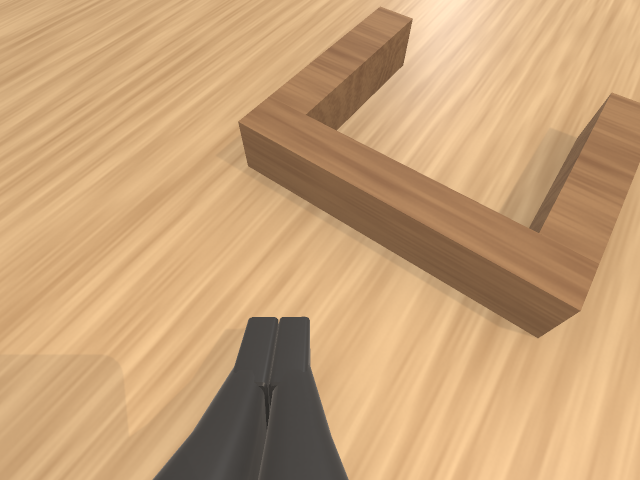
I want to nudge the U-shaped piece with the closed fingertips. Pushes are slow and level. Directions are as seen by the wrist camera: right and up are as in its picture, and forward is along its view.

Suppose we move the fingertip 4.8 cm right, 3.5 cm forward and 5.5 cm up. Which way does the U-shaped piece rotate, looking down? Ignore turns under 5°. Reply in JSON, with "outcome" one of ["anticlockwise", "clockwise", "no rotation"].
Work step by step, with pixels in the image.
The push goes from [280, 344] to [421, 164].
In the image, it goes mostly up.
The center of mass is at [428, 158].
The push's line passes through the center of mass.
Pushing up, through the center of mass, slides it with almost no turn.
Answer: {"outcome": "no rotation"}

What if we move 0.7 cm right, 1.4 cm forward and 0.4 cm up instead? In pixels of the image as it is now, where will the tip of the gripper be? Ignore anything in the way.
[309, 319]
